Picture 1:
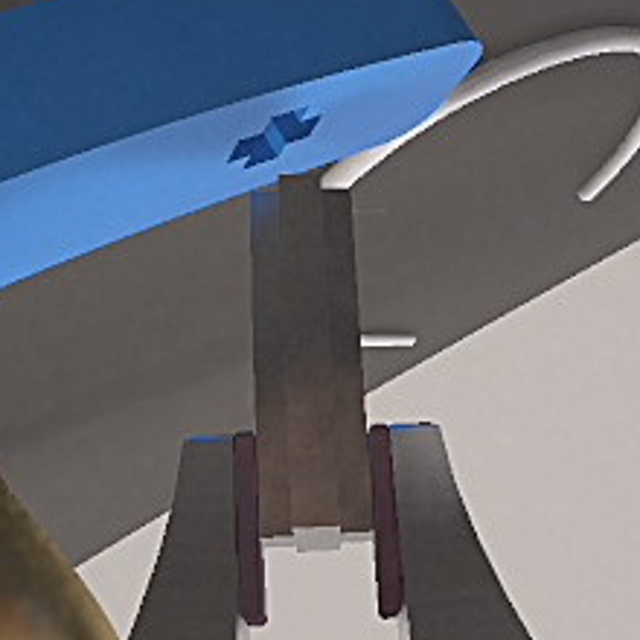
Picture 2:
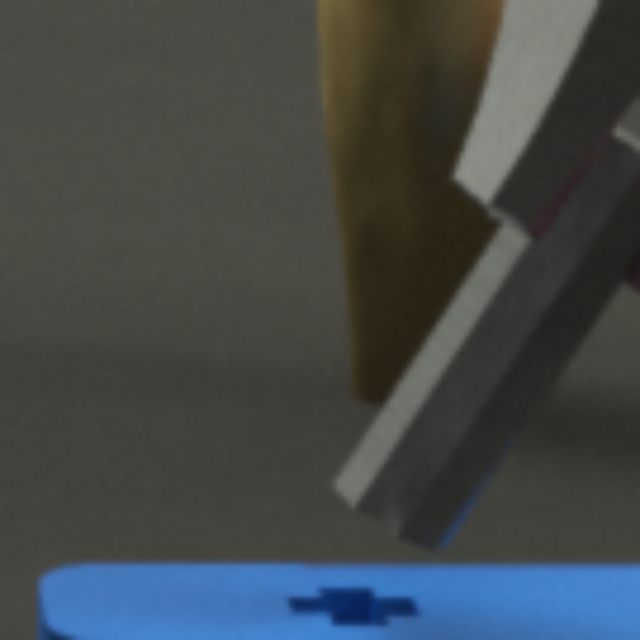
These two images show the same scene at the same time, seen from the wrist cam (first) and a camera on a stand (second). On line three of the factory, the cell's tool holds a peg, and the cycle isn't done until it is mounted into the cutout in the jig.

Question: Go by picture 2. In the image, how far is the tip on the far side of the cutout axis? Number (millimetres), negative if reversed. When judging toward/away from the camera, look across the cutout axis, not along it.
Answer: -1.6
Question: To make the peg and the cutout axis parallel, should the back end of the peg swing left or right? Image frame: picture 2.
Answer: Left
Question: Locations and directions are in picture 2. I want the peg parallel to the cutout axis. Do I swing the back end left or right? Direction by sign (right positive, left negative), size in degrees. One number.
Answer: -29
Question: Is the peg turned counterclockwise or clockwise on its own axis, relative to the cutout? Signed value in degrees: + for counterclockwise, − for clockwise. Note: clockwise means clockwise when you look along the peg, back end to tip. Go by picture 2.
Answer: 20
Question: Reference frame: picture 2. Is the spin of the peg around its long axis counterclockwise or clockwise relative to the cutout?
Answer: Counterclockwise
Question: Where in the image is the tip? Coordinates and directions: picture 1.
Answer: (300,200)
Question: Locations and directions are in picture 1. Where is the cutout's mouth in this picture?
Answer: (275,138)
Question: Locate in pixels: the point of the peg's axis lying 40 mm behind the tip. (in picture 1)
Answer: (316,520)
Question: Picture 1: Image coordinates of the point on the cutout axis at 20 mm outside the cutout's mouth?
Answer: (351,269)
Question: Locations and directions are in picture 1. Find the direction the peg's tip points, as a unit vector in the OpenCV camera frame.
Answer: [-0.08, -0.96, 0.25]
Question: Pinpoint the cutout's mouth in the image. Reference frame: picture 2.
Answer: (353,606)
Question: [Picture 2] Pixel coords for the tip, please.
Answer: (389,517)
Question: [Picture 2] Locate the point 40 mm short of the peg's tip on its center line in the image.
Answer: (622,163)
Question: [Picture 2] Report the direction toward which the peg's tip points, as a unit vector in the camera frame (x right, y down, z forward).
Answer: [-0.48, 0.78, 0.40]
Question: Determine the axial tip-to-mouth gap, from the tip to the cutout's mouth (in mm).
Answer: 9.9 mm
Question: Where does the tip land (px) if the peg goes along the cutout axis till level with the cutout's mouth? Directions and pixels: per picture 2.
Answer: (381,612)
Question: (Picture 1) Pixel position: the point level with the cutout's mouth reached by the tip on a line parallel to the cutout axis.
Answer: (262,135)
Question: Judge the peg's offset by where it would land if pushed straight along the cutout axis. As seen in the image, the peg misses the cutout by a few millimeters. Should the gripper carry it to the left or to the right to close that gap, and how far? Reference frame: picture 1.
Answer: To the right, 1.1 mm
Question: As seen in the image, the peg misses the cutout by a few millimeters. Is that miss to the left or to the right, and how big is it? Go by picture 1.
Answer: To the left, 1.1 mm
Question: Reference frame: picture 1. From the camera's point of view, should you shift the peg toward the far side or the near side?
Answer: The far side
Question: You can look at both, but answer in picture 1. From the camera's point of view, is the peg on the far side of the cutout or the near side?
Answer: The near side
